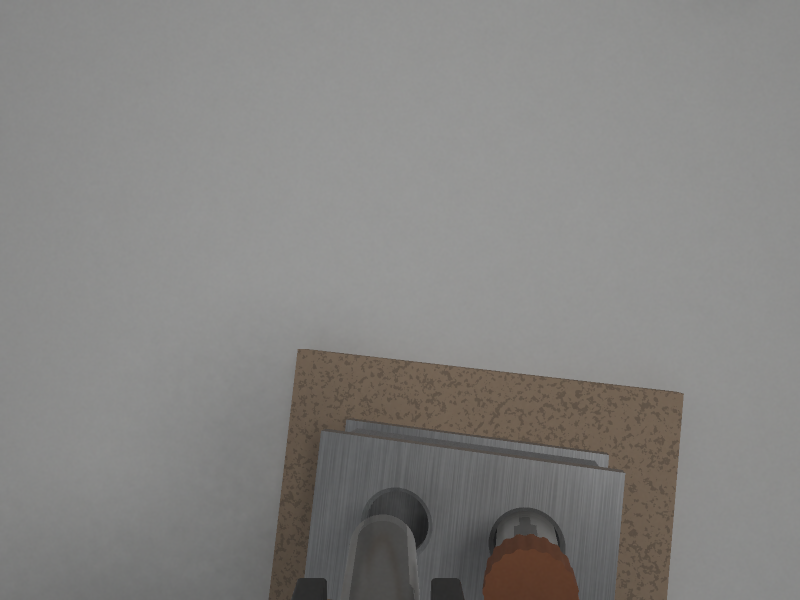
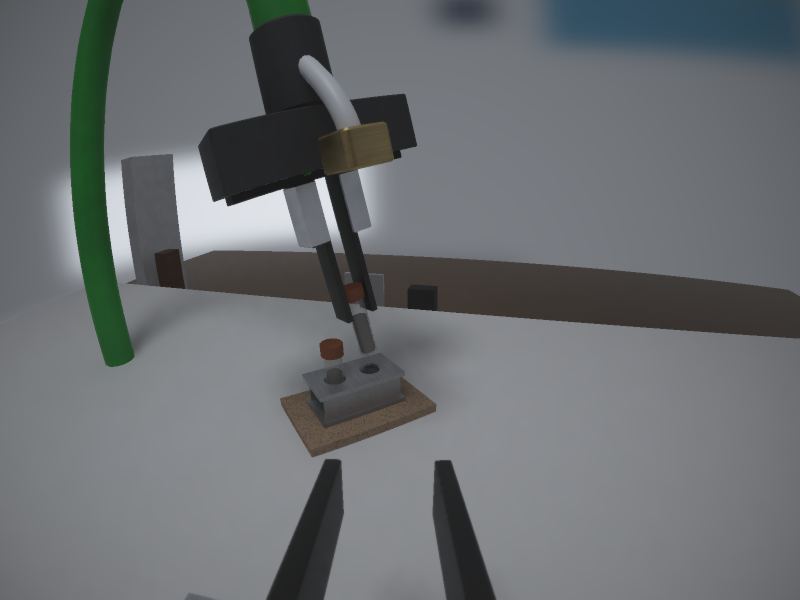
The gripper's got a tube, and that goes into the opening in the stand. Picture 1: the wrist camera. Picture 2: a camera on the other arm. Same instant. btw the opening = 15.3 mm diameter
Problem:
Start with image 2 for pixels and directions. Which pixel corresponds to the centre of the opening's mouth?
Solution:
[369, 368]
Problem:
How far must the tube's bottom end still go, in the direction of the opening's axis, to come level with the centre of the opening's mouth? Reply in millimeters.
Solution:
16.3 mm
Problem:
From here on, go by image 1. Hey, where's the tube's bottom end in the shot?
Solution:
[382, 545]
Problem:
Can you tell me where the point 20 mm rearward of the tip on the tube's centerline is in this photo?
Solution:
[380, 589]
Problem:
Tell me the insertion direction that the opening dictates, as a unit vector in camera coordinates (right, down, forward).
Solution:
[0.17, 0.07, 0.98]
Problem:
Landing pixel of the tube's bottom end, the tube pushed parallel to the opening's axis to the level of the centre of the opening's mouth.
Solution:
[396, 524]
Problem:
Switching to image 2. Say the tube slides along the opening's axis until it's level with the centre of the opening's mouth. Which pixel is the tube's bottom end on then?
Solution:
[369, 368]
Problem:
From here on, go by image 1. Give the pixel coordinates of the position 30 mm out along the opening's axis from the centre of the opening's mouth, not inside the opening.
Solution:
[368, 567]
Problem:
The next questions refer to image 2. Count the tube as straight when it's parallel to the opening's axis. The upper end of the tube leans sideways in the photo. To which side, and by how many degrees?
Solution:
Left, 12°
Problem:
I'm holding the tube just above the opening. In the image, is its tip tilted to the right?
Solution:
Yes
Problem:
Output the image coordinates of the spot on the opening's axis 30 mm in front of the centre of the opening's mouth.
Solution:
[367, 335]
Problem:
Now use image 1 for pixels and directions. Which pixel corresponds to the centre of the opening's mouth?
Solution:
[396, 524]
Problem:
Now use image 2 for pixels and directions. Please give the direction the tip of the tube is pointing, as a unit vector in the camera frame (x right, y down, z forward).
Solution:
[0.22, 0.91, 0.36]
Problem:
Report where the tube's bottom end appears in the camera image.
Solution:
[368, 350]
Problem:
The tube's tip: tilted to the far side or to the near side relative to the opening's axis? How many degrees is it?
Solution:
Far side, 1 degree
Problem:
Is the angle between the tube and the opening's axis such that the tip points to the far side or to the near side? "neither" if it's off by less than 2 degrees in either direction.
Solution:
neither
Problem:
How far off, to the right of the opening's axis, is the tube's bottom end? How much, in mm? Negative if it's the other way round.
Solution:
0.0
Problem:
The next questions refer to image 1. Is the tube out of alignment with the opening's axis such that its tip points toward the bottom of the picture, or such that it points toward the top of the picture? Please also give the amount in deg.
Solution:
Up, 5 degrees
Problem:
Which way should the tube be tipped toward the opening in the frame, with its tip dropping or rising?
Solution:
dropping
